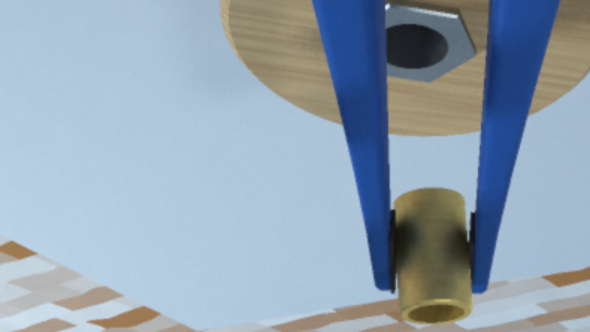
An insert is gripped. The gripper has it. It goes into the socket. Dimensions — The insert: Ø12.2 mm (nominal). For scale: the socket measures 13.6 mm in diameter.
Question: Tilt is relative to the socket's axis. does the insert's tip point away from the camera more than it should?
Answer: no
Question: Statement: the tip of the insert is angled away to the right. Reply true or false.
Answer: false
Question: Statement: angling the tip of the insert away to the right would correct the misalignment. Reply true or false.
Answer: true
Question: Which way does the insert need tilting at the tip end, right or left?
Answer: Right
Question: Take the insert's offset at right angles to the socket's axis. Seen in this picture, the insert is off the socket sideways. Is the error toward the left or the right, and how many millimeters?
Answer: Toward the right, 4.3 mm
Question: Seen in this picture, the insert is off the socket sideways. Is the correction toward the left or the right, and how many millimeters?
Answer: Toward the left, 4.3 mm
